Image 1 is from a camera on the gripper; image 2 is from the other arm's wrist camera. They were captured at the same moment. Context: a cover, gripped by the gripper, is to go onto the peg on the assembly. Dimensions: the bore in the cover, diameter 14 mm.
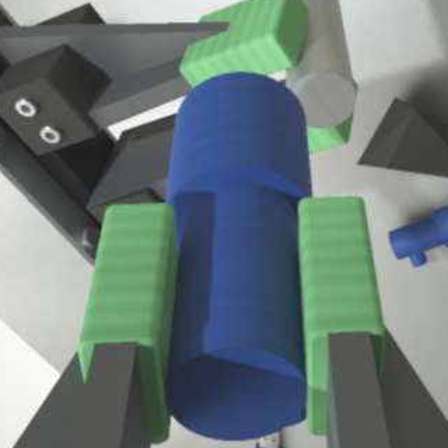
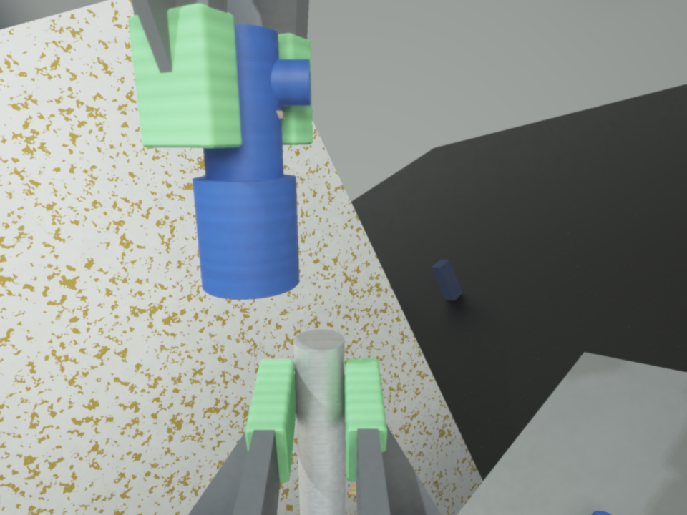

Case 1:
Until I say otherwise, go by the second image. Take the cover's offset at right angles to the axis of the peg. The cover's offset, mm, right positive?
-15.4 mm
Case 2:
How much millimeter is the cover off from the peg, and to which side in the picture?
15.4 mm to the left
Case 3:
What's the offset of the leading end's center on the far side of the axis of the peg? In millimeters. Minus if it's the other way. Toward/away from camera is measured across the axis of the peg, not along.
-6.9
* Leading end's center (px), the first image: (241, 125)
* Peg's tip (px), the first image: (321, 101)
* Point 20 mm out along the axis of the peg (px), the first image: (329, 169)
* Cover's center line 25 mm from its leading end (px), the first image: (239, 231)
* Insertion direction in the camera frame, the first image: [-0.05, -0.49, 0.87]
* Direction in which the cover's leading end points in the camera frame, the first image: [-0.05, -0.49, 0.87]
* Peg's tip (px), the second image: (319, 339)
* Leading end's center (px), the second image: (251, 283)
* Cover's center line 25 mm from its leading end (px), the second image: (244, 171)
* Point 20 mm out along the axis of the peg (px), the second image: (317, 264)
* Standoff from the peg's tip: 18.0 mm
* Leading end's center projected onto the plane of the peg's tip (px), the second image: (256, 356)
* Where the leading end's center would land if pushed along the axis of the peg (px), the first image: (242, 65)
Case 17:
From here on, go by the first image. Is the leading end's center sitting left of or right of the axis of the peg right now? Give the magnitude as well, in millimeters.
14.4 mm left
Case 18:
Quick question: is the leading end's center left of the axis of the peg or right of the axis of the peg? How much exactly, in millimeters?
14.4 mm left
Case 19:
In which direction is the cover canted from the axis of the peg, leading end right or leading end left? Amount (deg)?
0°
